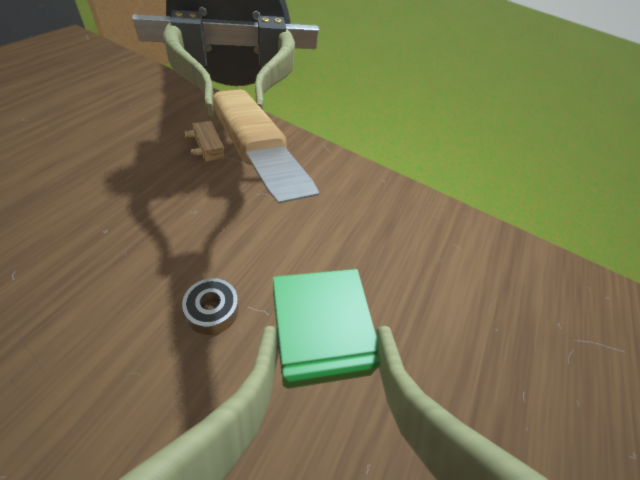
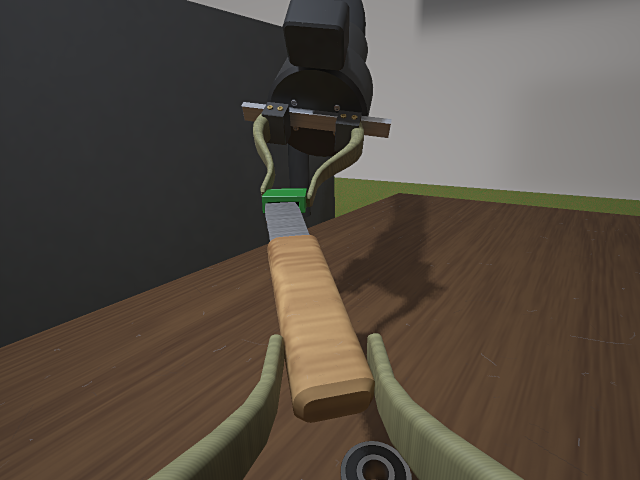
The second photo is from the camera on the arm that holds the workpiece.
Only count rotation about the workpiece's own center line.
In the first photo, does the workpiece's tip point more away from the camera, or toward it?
toward

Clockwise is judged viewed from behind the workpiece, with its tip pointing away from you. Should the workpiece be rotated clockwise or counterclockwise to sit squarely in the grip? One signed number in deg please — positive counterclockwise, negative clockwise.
2.8
